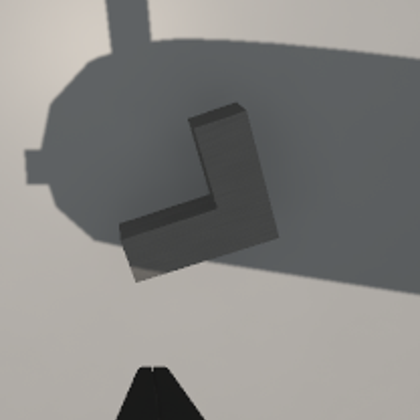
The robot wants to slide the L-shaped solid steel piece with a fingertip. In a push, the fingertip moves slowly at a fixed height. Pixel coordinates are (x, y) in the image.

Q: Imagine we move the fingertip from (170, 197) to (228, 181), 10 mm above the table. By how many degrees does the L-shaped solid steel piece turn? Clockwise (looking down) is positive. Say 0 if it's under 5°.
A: 13
